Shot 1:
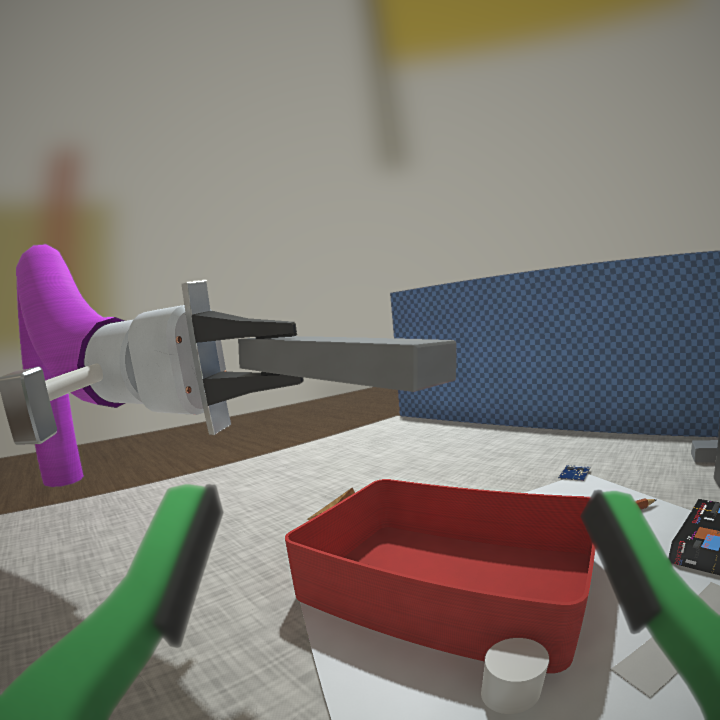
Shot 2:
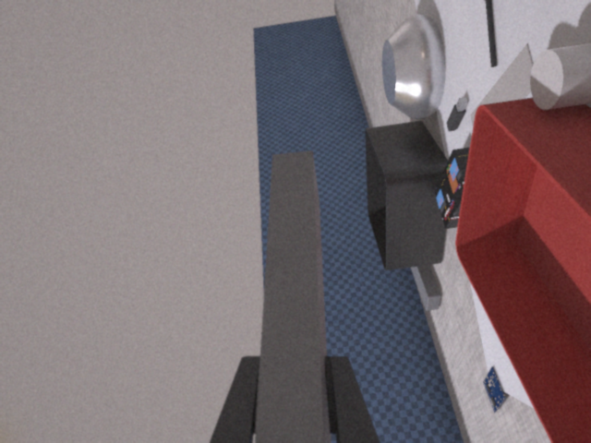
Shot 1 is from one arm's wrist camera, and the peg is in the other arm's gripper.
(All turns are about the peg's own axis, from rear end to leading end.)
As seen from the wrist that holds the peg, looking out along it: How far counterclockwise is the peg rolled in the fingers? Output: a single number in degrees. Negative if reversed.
8
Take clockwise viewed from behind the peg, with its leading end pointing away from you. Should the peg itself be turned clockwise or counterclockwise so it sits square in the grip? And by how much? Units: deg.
8° clockwise
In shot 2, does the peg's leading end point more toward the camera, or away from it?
Away
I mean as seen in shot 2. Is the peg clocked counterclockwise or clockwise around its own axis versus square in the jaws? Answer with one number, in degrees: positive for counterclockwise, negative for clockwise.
8
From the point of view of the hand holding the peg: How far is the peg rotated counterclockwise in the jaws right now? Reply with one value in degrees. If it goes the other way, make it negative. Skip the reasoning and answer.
8
